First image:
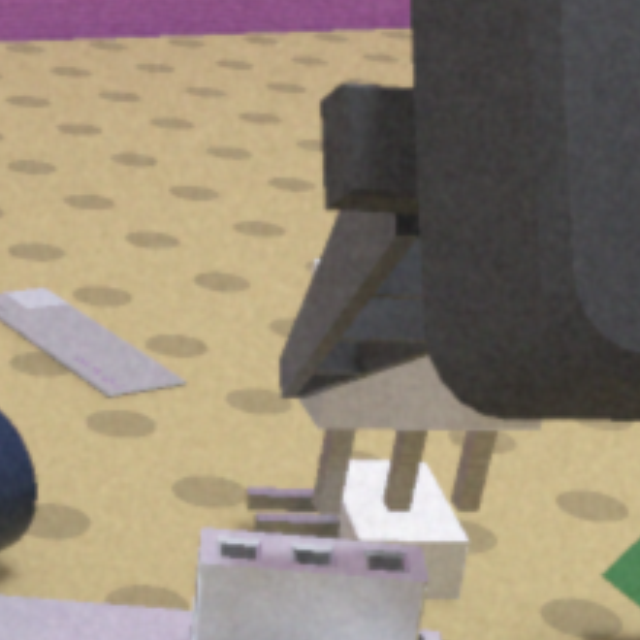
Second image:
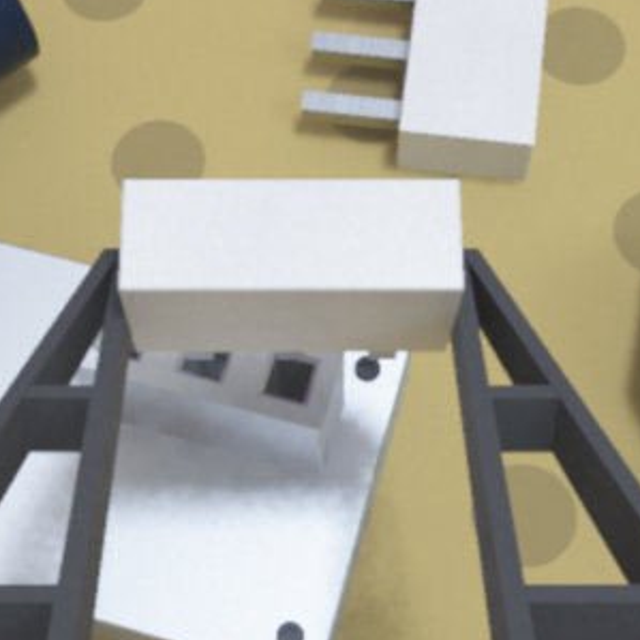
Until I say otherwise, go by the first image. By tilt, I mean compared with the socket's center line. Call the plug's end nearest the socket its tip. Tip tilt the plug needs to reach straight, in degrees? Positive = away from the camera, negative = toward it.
-2°
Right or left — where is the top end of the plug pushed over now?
It is pushed over to the right.
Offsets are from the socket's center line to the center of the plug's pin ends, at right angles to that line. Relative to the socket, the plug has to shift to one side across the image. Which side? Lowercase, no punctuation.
left
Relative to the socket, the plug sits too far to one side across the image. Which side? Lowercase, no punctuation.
right
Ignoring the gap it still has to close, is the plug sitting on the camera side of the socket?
No
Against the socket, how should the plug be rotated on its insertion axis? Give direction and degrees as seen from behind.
Clockwise 16°
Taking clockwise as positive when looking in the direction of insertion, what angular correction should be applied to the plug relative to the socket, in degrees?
16°
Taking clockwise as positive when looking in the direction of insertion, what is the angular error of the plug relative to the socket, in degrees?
-16°
